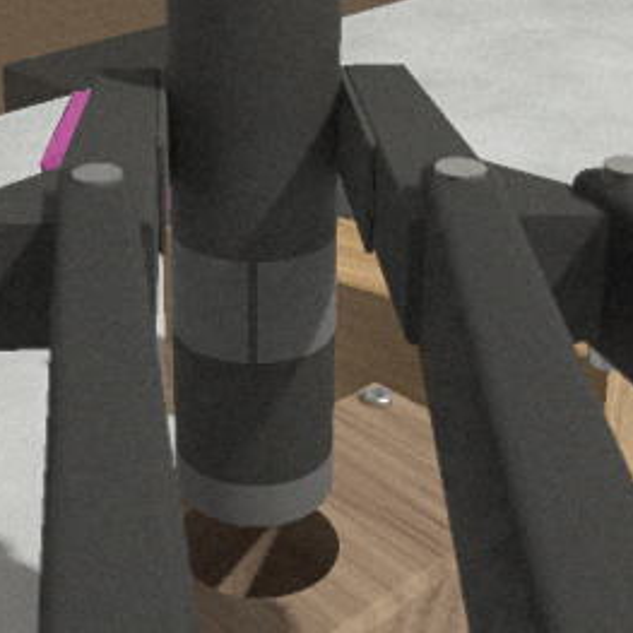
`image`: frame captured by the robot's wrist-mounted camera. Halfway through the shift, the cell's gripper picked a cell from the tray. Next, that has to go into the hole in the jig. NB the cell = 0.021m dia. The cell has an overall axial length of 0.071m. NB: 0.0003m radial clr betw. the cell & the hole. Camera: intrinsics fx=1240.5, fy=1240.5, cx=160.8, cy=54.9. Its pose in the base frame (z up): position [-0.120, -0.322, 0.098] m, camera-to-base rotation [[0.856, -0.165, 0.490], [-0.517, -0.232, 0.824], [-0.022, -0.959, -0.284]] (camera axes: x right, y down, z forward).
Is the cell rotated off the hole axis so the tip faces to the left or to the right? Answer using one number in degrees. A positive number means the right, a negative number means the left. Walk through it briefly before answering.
Tip at (253, 478)
50 mm back along its center line: (253, 127)
If it were straight, that would be at (253, 127)
The difference has a component of 0.0 px to the left
At about 8.16 px/mm, that's 0.0 / 8.16 = 0.0 mm
Its upper end leans asin(0.0 / 50) = 0° that way
Answer: 0

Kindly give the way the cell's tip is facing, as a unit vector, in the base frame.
[0.00, 0.00, -1.00]

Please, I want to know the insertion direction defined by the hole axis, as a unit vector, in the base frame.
[0.00, 0.00, -1.00]

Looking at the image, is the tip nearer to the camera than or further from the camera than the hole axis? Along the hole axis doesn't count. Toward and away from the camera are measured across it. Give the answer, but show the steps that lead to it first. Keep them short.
Tip at (253, 478), hole at (256, 540)
Gap along the axis ≈ 5.6 mm
Pushed straight in, it lands at (253, 513)
Its miss has a component of 27.4 px further from the camera
Scale that way ≈ 4.86 px/mm
Offset = 27.4 / 4.86 = 5.6 mm
Answer: further

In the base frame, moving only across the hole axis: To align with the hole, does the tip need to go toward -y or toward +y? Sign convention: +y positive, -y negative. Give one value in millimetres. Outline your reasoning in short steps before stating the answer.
Move to the right ≈ 0.4 mm, along [0.82, -0.58, 0.00]
Move further from the camera ≈ -5.6 mm, along [0.58, 0.82, 0.00]
y: 0.4 × -0.58 + -5.6 × 0.82 = -4.8 mm
Answer: -4.8

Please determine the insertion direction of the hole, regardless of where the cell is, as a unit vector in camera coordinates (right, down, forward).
[0.02, 0.96, 0.28]

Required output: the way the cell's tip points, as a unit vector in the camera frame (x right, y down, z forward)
[0.02, 0.96, 0.28]
